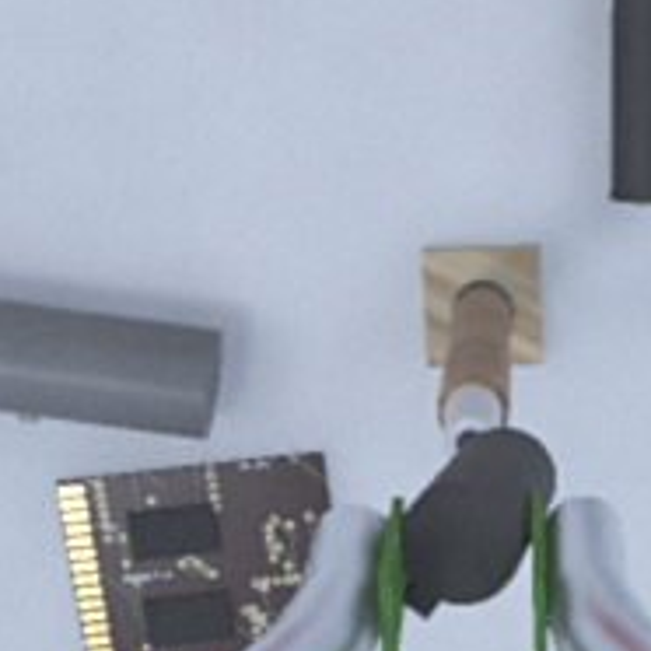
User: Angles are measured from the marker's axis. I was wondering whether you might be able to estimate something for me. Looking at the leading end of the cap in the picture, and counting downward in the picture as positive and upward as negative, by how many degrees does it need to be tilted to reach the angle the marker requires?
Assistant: -6°
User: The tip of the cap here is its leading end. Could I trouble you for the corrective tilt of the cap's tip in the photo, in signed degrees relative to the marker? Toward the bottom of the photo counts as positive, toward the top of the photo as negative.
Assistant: -6°
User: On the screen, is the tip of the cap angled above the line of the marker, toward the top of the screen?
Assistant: No
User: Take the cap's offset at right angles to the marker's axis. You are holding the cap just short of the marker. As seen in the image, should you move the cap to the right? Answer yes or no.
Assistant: No
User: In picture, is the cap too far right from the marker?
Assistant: Yes
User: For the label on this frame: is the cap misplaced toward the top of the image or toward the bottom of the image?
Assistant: Top
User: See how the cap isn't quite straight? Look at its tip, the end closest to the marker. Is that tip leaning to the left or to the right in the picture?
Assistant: Right
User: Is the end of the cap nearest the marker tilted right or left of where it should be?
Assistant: right
